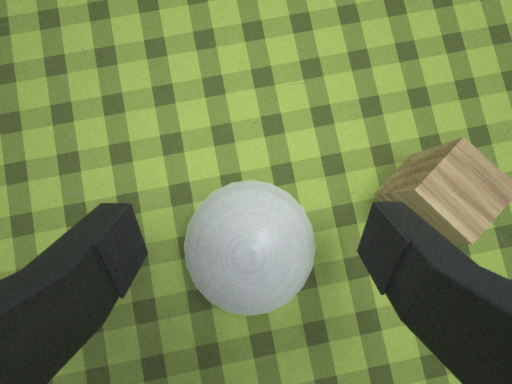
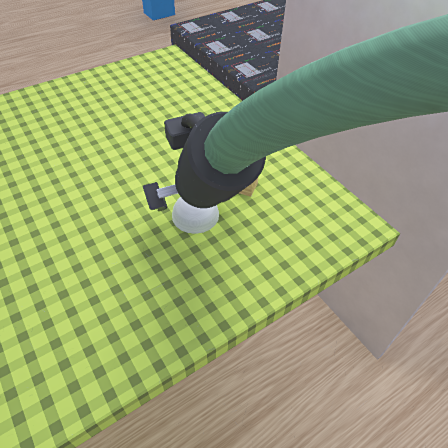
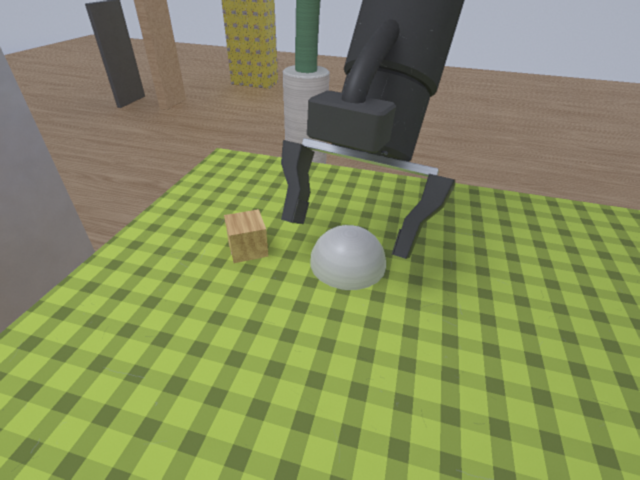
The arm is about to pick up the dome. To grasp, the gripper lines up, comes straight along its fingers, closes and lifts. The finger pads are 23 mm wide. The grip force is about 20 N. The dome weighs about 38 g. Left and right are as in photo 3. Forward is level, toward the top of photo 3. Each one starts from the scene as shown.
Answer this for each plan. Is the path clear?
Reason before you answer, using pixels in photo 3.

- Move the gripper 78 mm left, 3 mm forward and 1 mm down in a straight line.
Path of the gripper's tip: (343, 238) to (241, 234)
Height above the table: 33 mm to 31 mm
After 24 mm, a finger hits the wooden cube at (261, 219).
Answer: No.

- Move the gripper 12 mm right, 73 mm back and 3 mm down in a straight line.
Path of the gripper's tip: (343, 238) to (369, 315)
Height above the table: 33 mm to 30 mm
Nothing is in the way.
Answer: Yes.

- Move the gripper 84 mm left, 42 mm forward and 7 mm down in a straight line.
Path of the gripper's tip: (343, 238) to (242, 212)
Height above the table: 33 mm to 26 mm
After 19 mm, a finger hits the dome at (372, 246).
Answer: No.

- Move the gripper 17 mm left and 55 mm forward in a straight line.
Path of the gripper's tip: (343, 238) to (321, 198)
Height above the table: 33 mm to 33 mm
Nothing is in the way.
Answer: Yes.

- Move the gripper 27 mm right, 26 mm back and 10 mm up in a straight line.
Path of the gripper's tip: (343, 238) to (385, 251)
Height above the table: 33 mm to 42 mm
Nothing is in the way.
Answer: Yes.
